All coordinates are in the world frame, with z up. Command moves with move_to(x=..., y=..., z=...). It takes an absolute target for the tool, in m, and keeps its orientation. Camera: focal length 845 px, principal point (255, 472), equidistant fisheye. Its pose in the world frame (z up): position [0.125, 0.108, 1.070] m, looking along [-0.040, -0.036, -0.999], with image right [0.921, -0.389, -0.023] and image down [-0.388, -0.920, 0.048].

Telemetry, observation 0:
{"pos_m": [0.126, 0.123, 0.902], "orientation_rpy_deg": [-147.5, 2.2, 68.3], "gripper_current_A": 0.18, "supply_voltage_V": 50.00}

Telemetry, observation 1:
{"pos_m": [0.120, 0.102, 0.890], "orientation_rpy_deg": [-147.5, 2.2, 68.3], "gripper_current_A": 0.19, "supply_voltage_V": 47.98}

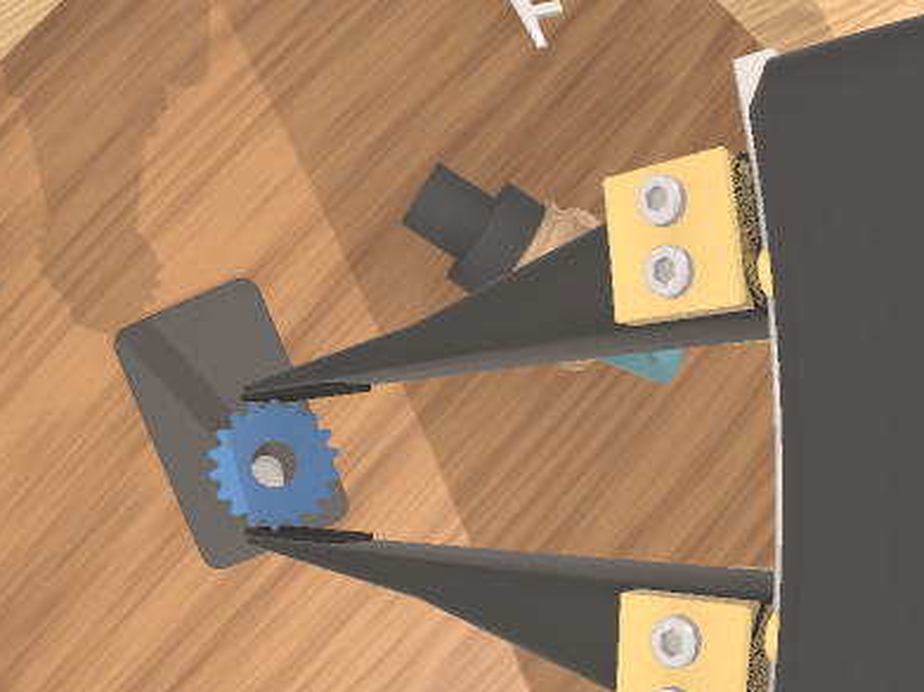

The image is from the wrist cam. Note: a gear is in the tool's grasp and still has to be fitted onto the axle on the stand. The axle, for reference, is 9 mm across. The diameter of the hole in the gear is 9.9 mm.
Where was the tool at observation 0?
[0.126, 0.123, 0.902]
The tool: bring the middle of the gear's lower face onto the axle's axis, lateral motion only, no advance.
move_to(x=0.116, y=0.099, z=0.890)
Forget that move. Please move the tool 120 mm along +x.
move_to(x=0.240, y=0.102, z=0.890)
